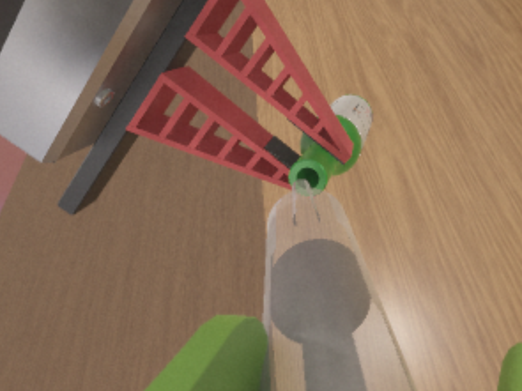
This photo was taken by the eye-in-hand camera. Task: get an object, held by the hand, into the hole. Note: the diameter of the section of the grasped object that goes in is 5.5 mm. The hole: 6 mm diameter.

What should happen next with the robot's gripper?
Swing the object's tail end 16° to the left, pivoting on its tip. Move the object 1.0 mm to the right and 1.2 mm toward the top of the picture. Then slide it straight in.
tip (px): (301, 187)
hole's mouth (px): (307, 178)
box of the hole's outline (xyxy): [296, 167, 319, 189]
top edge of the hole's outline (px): (307, 167)
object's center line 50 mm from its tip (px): (321, 303)
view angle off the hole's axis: 22°
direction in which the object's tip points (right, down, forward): [-0.17, -0.31, 0.93]
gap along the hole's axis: 3.7 mm
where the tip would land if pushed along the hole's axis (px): (304, 182)
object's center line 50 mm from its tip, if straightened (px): (219, 304)
